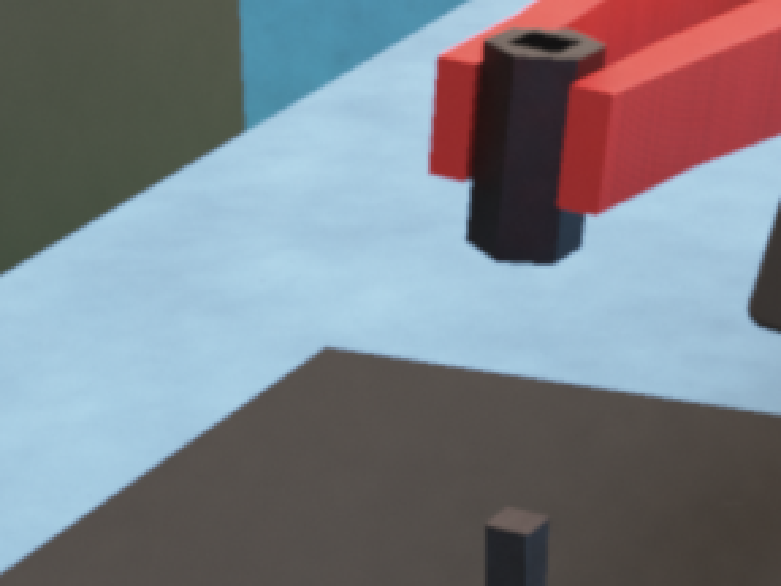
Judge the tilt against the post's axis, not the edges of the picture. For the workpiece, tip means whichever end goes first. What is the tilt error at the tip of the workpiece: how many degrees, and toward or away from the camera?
4° away from the camera
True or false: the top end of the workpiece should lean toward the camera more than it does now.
False
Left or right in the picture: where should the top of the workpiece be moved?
Left
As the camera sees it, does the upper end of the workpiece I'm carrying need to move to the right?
No
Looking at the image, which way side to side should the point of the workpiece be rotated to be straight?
Right
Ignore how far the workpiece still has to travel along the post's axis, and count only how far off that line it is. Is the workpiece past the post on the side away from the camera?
No
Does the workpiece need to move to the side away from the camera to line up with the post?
Yes
